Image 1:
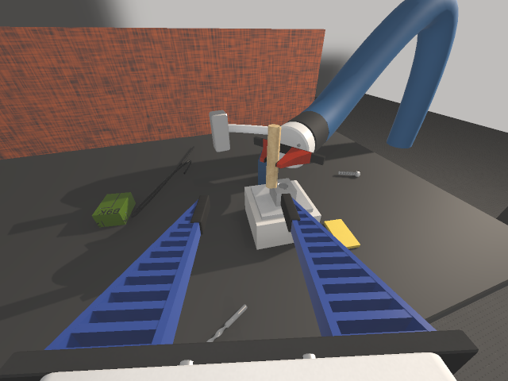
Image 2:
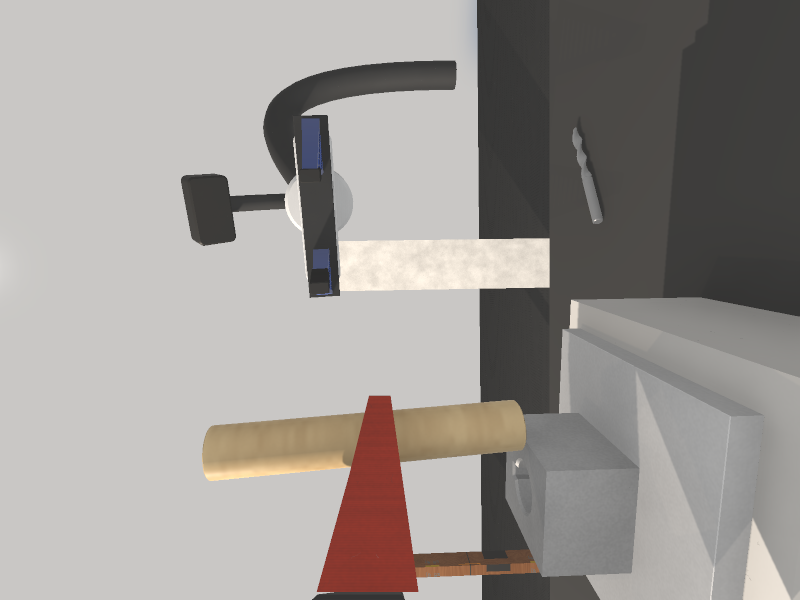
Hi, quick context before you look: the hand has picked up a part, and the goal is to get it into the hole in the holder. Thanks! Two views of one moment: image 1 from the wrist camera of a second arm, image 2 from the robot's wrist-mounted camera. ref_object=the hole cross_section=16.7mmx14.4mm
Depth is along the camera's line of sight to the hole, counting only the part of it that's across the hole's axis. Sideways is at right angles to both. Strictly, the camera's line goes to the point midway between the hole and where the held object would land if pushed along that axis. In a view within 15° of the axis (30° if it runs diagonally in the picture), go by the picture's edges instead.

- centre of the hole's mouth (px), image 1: [283, 185]
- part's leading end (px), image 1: [270, 186]
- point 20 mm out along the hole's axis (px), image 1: [284, 173]
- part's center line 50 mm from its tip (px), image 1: [272, 153]
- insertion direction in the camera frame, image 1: [0.00, 0.81, 0.59]
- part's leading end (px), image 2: [517, 424]
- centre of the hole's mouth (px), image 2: [522, 486]
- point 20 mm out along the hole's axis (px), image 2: [455, 488]
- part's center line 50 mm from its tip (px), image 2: [343, 440]
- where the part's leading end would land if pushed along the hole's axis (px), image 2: [524, 424]
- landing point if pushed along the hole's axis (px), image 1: [270, 187]

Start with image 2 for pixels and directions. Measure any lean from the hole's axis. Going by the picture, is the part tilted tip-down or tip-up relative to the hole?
tip-up

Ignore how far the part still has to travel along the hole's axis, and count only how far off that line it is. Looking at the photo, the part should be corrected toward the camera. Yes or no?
No

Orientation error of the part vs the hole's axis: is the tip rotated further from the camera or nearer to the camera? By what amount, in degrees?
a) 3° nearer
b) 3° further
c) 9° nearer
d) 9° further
b

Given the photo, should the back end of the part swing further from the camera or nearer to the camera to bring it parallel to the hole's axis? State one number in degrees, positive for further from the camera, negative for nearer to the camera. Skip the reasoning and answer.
3

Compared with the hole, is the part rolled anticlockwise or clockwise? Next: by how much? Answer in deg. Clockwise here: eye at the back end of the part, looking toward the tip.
anticlockwise, 42°

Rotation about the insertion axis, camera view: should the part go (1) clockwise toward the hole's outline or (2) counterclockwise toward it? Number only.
1

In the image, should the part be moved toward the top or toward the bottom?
Bottom

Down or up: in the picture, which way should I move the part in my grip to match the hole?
down
